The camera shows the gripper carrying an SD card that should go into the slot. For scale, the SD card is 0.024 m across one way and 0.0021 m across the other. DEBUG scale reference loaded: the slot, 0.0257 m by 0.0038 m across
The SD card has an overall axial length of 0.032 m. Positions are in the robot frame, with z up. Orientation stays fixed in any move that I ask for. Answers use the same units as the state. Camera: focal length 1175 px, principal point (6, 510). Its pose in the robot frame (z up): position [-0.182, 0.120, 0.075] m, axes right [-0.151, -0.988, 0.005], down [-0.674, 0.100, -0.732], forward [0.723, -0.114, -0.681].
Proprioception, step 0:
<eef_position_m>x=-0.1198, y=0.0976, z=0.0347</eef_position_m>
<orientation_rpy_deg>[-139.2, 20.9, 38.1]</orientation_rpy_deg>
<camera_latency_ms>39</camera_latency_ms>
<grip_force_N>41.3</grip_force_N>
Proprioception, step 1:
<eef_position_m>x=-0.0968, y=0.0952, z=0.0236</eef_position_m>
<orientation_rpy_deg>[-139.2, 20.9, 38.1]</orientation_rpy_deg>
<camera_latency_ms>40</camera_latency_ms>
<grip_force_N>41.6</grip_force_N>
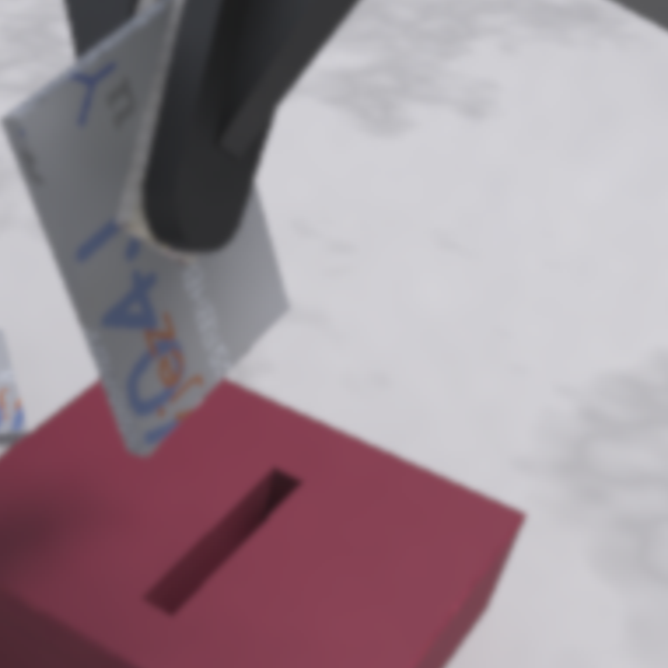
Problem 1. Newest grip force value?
41.6 N
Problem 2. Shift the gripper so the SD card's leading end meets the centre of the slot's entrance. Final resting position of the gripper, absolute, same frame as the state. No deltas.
x=-0.0991, y=0.0921, z=0.0048
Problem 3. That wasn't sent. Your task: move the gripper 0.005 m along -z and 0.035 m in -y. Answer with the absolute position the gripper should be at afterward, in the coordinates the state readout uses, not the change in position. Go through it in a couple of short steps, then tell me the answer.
Now at x=-0.0968, y=0.0952, z=0.0236
Move by x=0.0000, y=-0.0350, z=-0.0050
x: -0.0968 + 0.0000 = -0.0968
y: 0.0952 - 0.0350 = 0.0602
z: 0.0236 - 0.0050 = 0.0186
Answer: x=-0.0968, y=0.0602, z=0.0186
